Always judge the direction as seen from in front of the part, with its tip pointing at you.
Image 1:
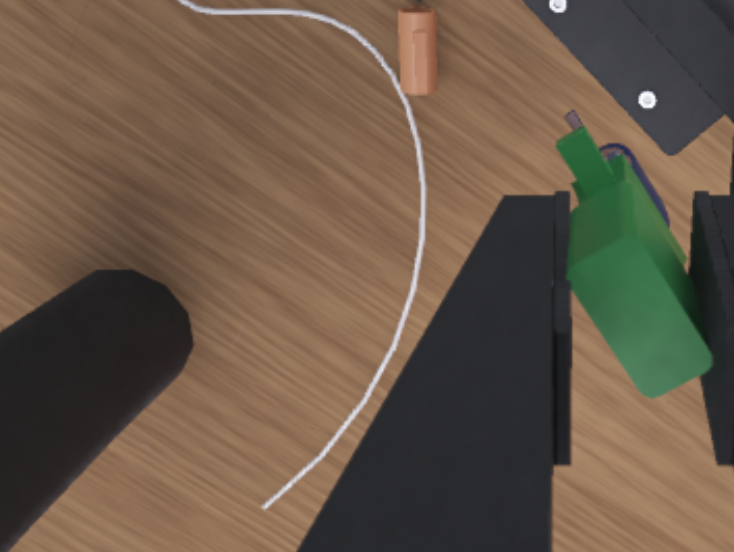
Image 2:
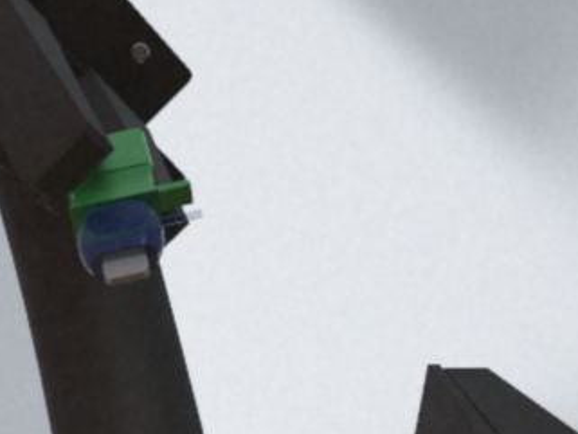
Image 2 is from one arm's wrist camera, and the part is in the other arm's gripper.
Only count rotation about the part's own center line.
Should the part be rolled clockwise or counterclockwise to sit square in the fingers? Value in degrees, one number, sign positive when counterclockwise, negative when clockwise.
32
